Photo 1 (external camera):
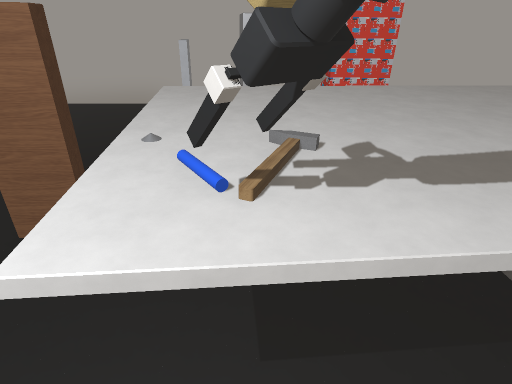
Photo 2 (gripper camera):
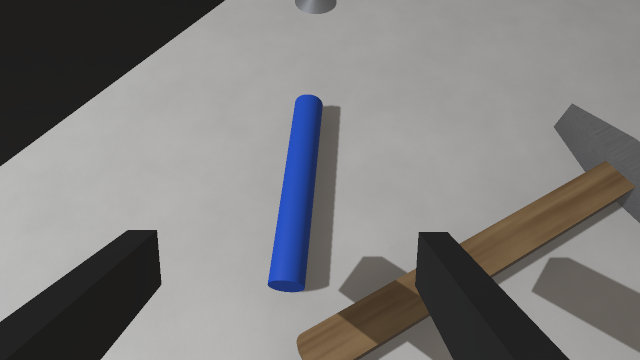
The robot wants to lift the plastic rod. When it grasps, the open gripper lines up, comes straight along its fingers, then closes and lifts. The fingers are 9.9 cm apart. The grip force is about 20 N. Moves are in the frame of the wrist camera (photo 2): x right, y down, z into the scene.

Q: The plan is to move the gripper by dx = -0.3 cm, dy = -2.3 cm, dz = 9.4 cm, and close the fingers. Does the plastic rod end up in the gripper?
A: No.
